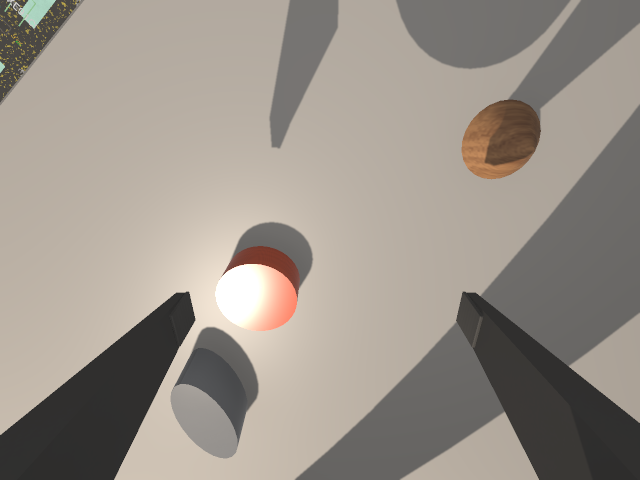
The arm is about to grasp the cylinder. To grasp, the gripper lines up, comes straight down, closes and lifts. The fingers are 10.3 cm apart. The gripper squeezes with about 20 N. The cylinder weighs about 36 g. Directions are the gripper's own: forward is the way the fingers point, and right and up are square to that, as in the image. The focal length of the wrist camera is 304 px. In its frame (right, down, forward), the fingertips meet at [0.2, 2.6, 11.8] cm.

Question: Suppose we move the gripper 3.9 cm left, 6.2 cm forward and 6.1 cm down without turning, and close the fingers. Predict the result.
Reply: A finger catches its edge, and pushes it aside.
